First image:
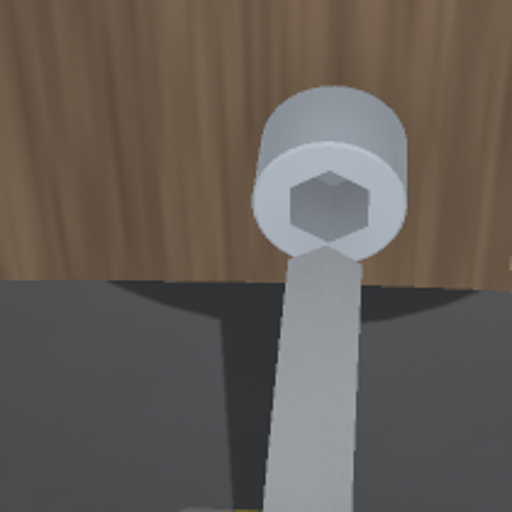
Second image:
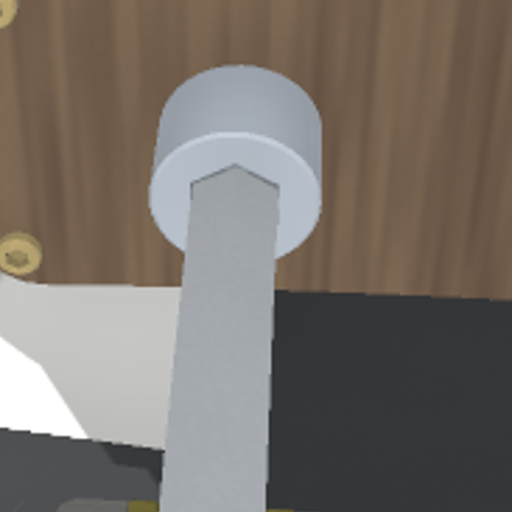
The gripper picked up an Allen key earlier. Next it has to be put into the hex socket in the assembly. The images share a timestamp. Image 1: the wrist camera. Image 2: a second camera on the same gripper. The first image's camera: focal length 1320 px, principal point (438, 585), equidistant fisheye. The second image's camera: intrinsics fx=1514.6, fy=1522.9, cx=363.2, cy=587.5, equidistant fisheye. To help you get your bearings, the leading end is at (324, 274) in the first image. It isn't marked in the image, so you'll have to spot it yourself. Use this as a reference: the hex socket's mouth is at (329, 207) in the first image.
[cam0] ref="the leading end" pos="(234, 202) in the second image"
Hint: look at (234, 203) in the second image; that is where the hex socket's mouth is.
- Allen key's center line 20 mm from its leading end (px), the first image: (314, 399)
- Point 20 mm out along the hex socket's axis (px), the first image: (320, 323)
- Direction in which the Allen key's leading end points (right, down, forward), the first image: [-0.01, -0.80, 0.60]
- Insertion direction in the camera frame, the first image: [-0.01, -0.80, 0.60]
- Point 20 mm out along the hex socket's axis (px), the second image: (224, 338)
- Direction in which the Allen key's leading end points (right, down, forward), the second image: [-0.01, -0.80, 0.60]
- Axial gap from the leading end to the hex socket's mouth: 6 mm
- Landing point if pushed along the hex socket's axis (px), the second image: (237, 164)
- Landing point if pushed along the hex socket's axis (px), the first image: (326, 241)
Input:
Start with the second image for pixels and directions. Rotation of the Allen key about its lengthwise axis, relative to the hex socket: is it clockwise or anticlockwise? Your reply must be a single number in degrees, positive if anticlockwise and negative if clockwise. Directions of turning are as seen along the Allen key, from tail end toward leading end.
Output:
-3
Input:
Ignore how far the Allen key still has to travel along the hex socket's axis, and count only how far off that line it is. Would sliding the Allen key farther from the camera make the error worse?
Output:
No
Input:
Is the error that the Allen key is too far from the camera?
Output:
No
